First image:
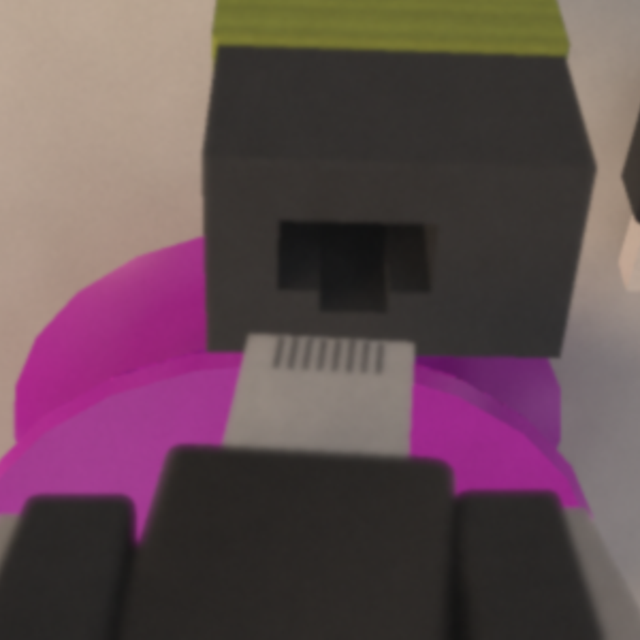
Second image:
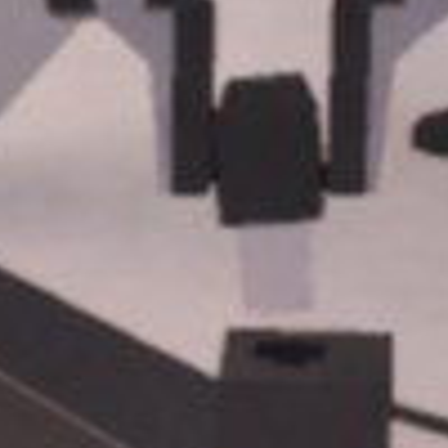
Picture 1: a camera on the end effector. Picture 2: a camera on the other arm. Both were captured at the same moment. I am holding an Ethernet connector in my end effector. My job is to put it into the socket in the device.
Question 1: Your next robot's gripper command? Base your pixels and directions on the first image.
Tilt the Ethernet connector's back end 5° right and 9° farther from the camera, pivoting on its tip. Move the Ethernet connector 2.0 mm right and 2.5 mm closer to the camera. Then slide it straight in.
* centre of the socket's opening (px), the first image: [356, 257]
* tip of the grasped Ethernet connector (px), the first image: [331, 374]
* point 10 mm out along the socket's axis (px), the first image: [359, 351]
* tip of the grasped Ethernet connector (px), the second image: [278, 304]
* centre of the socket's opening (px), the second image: [289, 350]
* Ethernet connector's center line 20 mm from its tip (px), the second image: [270, 186]
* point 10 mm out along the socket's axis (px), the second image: [291, 297]
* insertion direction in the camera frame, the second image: [0.06, 0.85, 0.52]
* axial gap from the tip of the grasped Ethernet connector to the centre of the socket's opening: 9.8 mm
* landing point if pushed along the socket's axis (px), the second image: [277, 357]
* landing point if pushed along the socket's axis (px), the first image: [331, 282]
